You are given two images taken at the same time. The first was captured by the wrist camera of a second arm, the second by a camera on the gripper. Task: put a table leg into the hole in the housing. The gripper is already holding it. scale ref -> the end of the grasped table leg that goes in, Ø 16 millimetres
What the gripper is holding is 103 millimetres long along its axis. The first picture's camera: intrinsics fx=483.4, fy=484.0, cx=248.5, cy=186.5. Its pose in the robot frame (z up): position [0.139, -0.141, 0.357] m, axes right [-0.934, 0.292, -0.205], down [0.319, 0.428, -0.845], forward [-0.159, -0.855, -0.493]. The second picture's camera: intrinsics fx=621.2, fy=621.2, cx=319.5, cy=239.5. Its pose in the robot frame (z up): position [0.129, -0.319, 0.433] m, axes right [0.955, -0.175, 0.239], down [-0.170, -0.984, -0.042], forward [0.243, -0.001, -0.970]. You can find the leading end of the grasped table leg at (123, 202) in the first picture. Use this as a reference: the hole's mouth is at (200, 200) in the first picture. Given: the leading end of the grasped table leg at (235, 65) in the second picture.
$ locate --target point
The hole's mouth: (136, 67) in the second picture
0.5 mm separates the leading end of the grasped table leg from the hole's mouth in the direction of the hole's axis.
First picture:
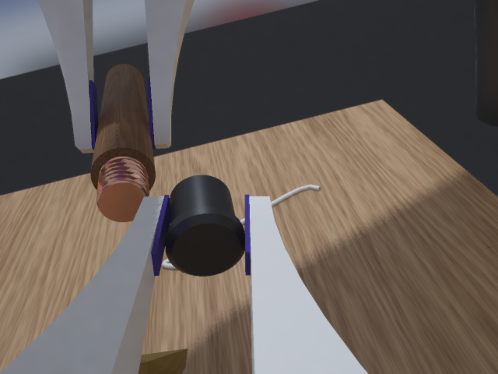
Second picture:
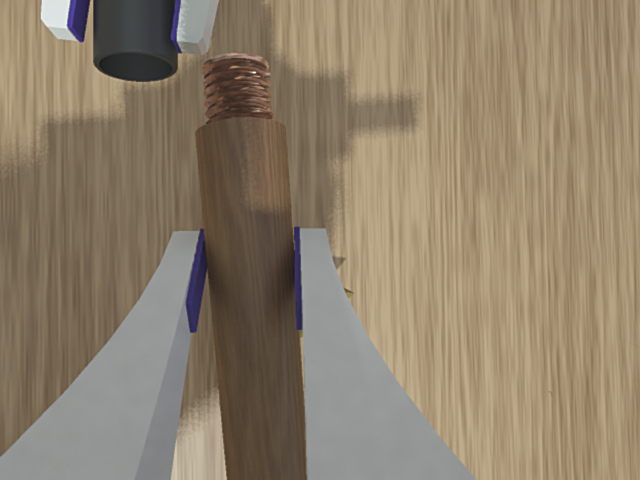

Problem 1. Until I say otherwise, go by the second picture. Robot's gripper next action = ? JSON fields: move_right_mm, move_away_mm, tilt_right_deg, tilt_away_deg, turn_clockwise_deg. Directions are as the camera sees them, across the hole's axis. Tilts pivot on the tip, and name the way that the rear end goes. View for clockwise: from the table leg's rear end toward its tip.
{"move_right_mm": -22.8, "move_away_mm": 5.0, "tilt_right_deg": -3, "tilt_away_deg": 0, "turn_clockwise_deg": 0}

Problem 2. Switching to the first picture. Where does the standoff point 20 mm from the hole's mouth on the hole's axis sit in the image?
(196, 167)

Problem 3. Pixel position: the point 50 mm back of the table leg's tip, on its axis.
(124, 130)

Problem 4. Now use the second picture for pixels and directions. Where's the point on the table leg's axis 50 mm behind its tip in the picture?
(252, 278)

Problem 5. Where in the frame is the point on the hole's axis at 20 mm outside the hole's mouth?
(136, 150)

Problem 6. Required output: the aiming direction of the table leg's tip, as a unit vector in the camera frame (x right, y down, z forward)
[-0.09, -0.99, 0.11]

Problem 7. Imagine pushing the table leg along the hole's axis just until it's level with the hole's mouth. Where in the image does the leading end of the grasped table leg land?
(235, 63)

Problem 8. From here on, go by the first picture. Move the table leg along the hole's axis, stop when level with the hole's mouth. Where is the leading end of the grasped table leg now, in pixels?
(123, 203)
